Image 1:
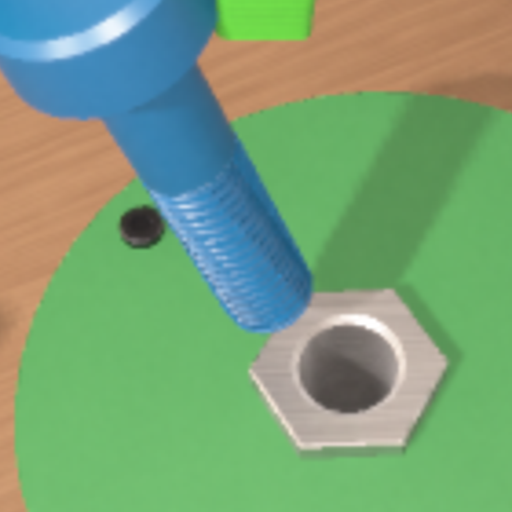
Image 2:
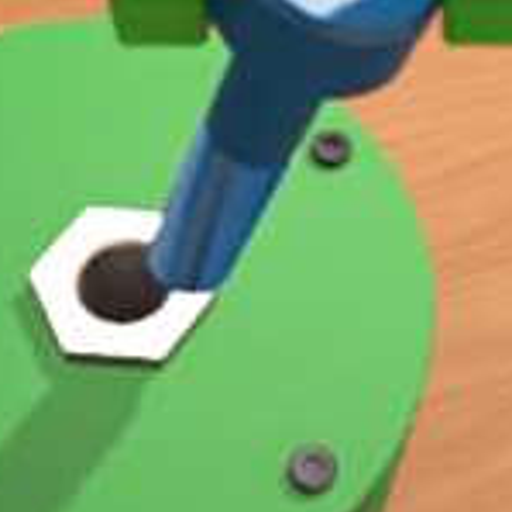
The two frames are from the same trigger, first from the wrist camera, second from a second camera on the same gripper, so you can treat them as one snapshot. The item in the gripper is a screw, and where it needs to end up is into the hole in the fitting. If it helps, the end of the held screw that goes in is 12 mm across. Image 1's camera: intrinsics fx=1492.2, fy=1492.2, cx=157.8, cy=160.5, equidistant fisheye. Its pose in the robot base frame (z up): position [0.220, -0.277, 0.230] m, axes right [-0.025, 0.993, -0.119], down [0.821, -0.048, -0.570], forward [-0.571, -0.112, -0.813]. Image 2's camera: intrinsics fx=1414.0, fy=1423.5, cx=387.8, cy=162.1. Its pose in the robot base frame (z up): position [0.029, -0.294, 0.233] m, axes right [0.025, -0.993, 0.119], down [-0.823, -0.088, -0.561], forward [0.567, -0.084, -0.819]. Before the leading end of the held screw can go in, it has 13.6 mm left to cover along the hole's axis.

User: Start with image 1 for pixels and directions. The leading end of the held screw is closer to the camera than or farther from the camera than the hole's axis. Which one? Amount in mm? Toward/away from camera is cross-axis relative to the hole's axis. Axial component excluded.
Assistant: 3.9 mm farther

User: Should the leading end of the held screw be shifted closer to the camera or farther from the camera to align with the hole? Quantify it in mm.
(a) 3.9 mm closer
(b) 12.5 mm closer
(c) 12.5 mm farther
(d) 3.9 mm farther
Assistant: a

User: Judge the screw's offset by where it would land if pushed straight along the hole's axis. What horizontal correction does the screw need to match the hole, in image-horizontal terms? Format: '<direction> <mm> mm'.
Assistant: right 9.5 mm

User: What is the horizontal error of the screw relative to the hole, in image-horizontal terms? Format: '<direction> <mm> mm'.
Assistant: left 9.5 mm

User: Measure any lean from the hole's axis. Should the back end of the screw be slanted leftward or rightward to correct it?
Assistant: It should be slanted rightward.

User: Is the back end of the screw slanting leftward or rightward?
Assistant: It slants leftward.

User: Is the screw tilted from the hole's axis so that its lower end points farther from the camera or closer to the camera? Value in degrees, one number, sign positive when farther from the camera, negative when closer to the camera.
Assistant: -0.7
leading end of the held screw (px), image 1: (270, 294)
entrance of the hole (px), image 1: (348, 364)
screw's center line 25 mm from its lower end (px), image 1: (207, 189)
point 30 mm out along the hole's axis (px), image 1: (345, 247)
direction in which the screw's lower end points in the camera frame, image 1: [0.34, 0.55, 0.76]
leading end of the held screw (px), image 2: (189, 259)
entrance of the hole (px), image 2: (123, 280)
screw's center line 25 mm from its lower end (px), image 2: (236, 162)
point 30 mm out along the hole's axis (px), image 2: (115, 162)
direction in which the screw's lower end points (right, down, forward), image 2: [-0.34, 0.52, 0.78]
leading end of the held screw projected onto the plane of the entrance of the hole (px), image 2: (188, 307)
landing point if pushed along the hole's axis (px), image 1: (275, 344)
